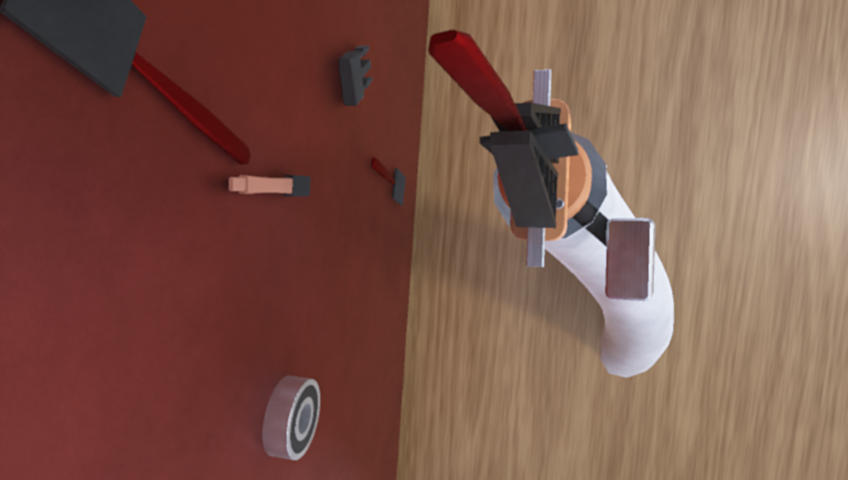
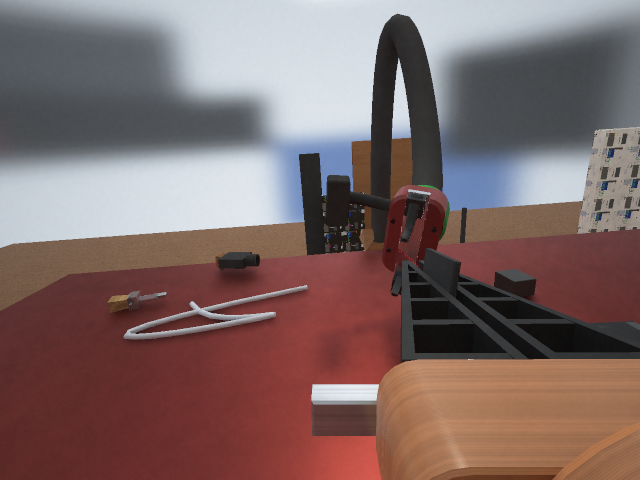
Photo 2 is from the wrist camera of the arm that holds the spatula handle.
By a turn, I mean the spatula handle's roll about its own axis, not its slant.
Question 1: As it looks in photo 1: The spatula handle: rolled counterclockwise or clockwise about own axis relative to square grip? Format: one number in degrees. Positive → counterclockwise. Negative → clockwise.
7
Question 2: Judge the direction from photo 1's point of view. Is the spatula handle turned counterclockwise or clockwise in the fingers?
Counterclockwise
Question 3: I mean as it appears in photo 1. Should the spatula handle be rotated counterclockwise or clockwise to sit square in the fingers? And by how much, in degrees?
Clockwise, 7 degrees
